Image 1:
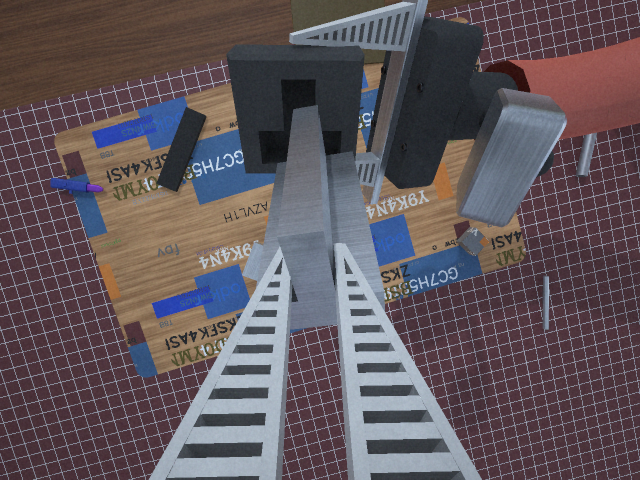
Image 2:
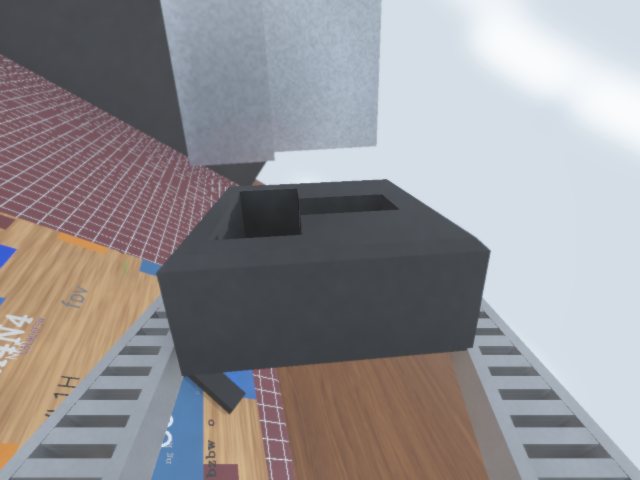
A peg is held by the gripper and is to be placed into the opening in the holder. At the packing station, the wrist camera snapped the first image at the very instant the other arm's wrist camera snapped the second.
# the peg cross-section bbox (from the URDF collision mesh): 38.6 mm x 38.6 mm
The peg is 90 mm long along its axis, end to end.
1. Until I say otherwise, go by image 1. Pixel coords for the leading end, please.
[312, 146]

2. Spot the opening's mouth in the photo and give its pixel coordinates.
[299, 125]

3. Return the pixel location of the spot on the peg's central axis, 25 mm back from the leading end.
[312, 171]

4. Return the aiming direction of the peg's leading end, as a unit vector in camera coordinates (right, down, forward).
[-0.02, -0.65, 0.76]

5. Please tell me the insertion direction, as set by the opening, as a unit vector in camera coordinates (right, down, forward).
[-0.02, -0.65, 0.76]

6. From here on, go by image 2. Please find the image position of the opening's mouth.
[310, 205]

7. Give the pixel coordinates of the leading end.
[288, 148]

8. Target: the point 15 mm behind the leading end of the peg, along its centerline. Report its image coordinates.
[284, 75]

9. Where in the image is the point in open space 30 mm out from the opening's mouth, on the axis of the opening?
[304, 81]

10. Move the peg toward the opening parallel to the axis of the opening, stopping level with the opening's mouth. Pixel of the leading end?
[293, 213]

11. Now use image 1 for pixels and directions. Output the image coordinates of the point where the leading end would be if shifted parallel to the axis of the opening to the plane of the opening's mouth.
[312, 134]

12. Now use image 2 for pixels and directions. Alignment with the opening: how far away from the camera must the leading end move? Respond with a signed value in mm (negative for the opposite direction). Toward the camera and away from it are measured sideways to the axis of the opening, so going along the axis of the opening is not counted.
6.7

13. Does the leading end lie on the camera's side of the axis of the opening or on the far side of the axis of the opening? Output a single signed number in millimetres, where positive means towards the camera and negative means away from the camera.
6.7

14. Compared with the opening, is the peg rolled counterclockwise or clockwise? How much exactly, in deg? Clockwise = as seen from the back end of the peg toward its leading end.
9.6° counterclockwise

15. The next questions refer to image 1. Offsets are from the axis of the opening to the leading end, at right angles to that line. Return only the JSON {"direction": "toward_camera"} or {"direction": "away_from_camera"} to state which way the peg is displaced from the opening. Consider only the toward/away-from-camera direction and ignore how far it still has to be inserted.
{"direction": "away_from_camera"}

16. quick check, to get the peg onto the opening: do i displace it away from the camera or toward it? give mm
toward the camera, 4.3 mm
